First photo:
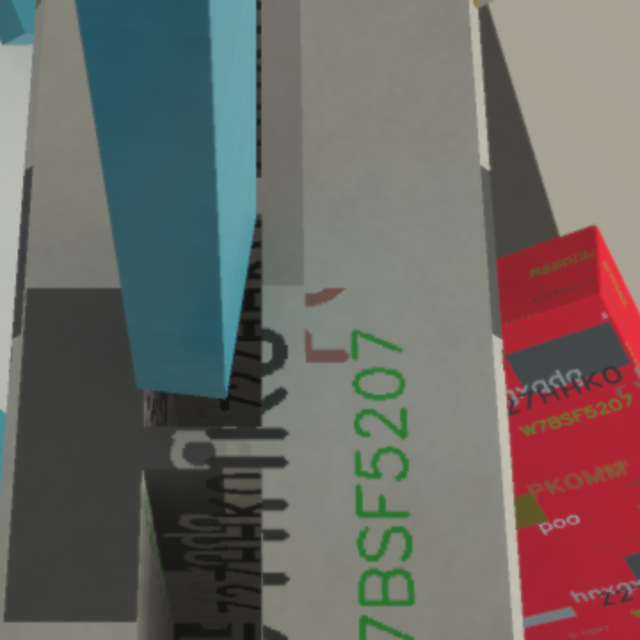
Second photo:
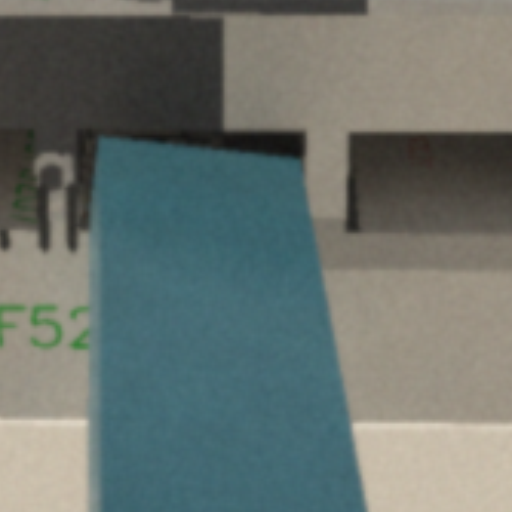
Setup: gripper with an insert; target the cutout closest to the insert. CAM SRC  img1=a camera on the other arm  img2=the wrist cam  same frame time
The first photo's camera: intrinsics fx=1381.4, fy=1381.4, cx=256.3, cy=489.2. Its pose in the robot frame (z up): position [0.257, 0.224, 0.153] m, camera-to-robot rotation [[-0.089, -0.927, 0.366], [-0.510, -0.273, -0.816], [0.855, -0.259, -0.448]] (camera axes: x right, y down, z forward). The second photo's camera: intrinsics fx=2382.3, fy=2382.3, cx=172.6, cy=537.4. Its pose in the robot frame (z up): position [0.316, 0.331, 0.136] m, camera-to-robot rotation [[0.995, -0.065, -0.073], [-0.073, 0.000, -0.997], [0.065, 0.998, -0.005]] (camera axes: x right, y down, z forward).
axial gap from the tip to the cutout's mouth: 1.9 mm
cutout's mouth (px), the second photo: (191, 181)
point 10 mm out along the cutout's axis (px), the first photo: (199, 244)
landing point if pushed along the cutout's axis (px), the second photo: (195, 176)

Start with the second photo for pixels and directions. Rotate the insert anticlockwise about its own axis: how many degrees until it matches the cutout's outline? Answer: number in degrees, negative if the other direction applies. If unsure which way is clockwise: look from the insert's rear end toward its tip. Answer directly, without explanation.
8

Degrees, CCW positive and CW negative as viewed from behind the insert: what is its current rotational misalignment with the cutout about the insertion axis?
-8°

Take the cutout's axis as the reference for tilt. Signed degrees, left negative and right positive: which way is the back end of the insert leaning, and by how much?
+3°

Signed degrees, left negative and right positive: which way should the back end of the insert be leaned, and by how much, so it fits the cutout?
-3°
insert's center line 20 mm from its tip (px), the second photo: (204, 297)
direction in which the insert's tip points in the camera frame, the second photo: [-0.03, -0.51, 0.86]
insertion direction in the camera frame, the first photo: [0.00, 0.37, 0.93]

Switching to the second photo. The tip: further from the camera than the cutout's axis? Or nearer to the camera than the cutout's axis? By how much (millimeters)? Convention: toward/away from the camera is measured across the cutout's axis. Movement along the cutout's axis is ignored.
0.4 mm nearer
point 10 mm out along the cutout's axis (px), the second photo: (188, 233)
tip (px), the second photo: (194, 186)
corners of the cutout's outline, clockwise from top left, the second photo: (76, 129), (306, 130), (303, 232), (79, 231)
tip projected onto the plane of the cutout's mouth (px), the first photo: (199, 313)
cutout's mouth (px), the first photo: (204, 316)
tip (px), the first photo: (198, 300)

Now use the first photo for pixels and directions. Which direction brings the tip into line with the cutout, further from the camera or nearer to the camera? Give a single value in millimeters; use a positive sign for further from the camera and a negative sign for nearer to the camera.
-0.3
